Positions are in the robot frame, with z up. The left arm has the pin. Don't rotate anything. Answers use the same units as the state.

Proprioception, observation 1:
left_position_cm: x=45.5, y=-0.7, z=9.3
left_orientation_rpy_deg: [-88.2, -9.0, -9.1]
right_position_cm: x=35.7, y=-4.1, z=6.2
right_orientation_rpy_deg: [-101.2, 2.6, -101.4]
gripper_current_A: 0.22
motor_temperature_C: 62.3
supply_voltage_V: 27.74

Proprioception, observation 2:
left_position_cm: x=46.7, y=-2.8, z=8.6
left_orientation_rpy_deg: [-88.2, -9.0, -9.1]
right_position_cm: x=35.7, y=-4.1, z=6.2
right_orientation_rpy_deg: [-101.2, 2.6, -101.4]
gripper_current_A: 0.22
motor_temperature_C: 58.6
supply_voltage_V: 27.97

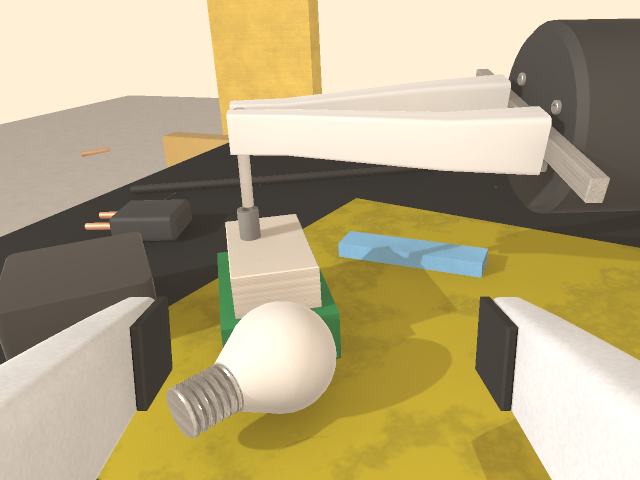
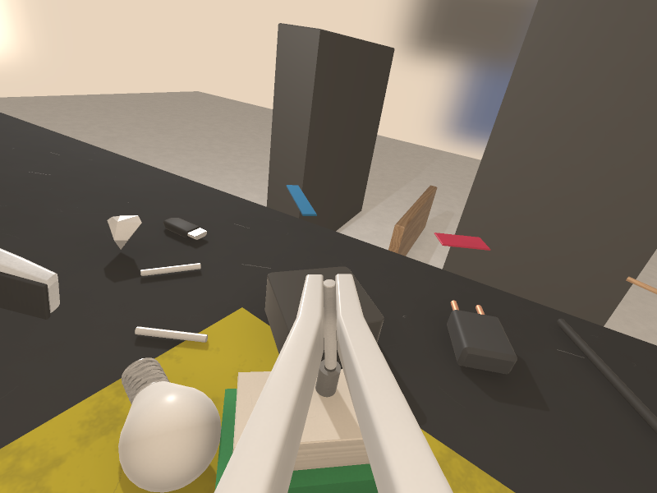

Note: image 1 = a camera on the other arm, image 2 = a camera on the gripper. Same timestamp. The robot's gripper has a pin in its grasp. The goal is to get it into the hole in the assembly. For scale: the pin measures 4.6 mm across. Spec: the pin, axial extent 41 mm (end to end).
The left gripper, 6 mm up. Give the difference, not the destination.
x=0.0, y=0.0, z=0.6
